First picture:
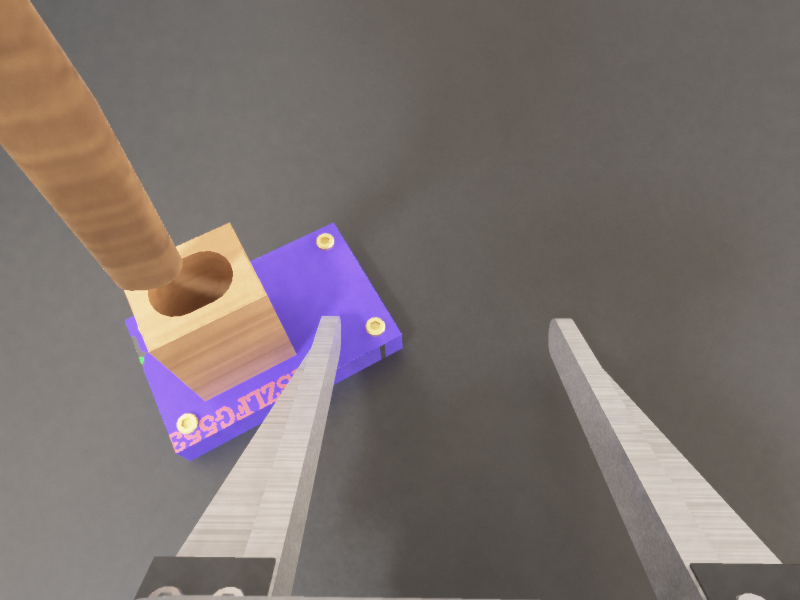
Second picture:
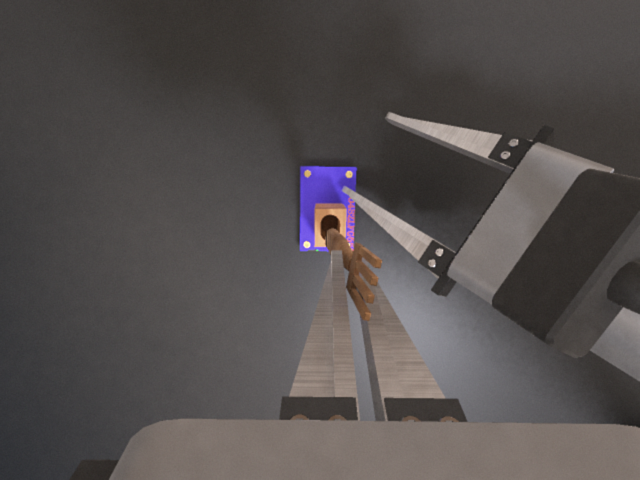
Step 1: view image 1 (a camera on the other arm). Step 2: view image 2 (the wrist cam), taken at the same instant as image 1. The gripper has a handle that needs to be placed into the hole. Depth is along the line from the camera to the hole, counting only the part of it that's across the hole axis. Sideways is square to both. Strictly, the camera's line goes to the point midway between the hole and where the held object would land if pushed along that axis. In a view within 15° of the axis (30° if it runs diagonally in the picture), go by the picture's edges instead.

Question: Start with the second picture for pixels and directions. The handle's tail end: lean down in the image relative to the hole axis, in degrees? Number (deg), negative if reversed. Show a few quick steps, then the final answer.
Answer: Leading end at [331, 237]
50 mm back along its center line: [339, 248]
If it were straight, that would be at [333, 255]
The difference has a component of 6.7 px up in the image
At about 1.85 px/mm, that's 6.7 / 1.85 = 3.6 mm
Its tail end leans asin(3.6 / 50) = 4° that way, so its leading end points down in the image
Final answer: -4
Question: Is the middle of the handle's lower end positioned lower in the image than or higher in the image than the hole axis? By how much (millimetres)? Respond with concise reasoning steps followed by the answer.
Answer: Leading end at [331, 237], hole at [330, 228]
Gap along the axis ≈ 8.1 mm
Pushed straight in, it lands at [330, 235]
Its miss has a component of 7.5 px down in the image
Scale that way ≈ 1.43 px/mm
Offset = 7.5 / 1.43 = 5.2 mm
Final answer: Lower, 5.2 mm
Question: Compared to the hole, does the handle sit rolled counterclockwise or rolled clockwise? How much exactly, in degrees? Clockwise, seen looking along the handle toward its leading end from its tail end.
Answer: Clockwise, 10°
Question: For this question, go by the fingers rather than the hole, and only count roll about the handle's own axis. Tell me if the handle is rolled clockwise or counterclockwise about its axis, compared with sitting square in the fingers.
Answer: Clockwise
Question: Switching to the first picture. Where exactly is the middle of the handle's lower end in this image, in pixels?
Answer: [154, 277]
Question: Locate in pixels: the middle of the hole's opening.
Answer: [190, 283]
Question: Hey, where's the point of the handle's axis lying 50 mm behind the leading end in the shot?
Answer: [35, 101]
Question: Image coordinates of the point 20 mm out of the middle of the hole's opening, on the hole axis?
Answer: [154, 234]
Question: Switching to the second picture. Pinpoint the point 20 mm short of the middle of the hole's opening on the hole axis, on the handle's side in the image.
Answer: [331, 233]
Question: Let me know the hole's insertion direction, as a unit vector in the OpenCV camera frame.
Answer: [0.01, -0.19, 0.98]
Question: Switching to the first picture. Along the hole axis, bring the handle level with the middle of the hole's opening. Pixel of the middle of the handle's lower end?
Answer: [168, 295]
